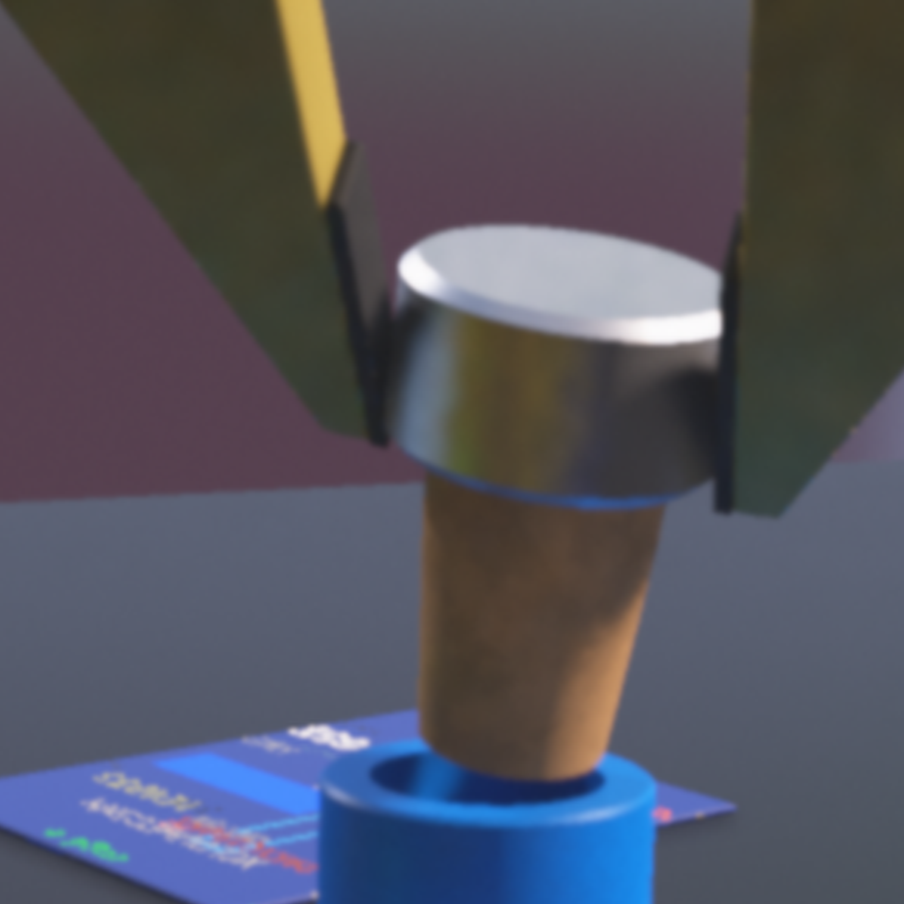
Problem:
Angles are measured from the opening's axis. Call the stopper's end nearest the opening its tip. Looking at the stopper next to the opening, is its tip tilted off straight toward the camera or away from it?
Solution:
Its tip is tilted off away from the camera.

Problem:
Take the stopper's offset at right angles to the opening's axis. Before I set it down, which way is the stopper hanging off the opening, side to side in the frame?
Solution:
Right

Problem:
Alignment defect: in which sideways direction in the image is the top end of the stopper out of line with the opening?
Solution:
Right

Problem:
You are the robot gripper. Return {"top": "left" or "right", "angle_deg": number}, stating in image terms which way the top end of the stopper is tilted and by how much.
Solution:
{"top": "right", "angle_deg": 6}
